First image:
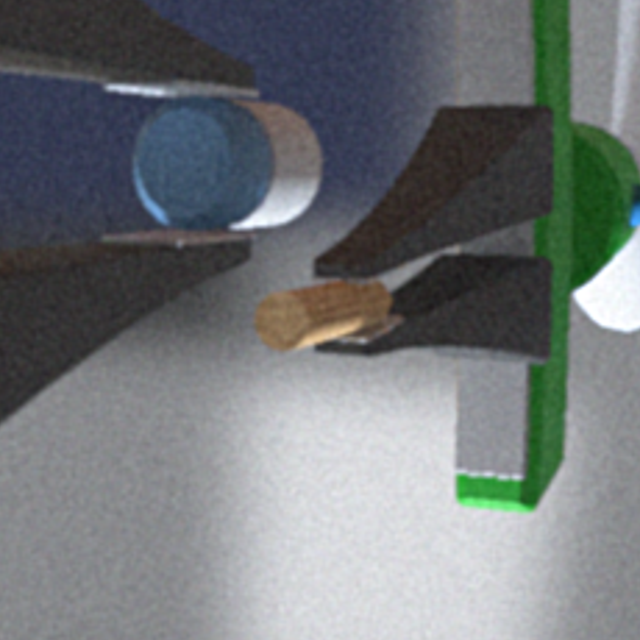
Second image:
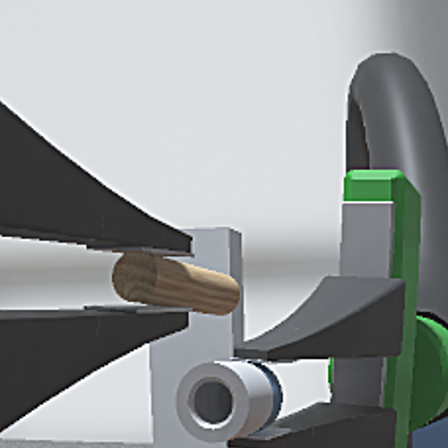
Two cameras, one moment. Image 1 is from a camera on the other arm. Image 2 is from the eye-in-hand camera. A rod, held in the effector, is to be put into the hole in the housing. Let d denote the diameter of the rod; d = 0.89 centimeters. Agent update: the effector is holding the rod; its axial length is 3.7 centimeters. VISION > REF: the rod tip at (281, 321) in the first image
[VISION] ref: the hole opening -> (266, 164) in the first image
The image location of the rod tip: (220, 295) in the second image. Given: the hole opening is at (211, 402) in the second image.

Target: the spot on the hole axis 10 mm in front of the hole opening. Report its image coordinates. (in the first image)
(293, 164)
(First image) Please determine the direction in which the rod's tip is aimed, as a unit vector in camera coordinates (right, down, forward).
[-0.42, -0.05, -0.91]
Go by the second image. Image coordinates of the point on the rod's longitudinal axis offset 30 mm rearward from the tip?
(153, 280)
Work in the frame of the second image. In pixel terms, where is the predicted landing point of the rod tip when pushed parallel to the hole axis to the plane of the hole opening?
(225, 295)
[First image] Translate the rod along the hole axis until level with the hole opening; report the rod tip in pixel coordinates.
(273, 324)
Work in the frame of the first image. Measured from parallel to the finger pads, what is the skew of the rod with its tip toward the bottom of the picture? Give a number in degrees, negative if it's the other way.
-5
